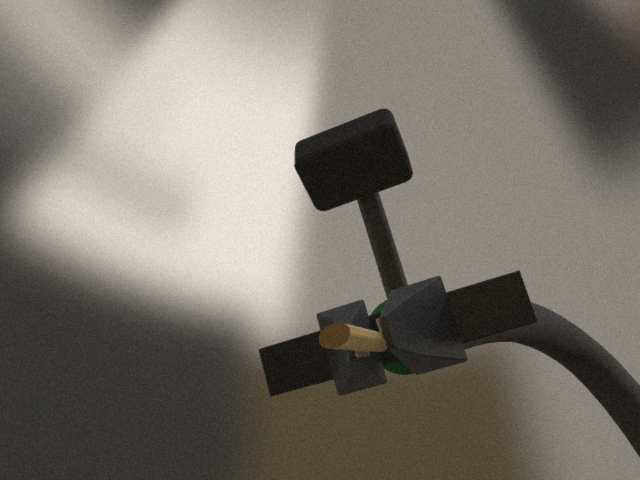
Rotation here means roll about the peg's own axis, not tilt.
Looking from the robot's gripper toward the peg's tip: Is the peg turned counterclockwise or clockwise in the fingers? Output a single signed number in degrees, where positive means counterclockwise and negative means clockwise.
-9
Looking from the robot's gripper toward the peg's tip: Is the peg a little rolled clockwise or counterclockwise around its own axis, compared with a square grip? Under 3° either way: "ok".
clockwise
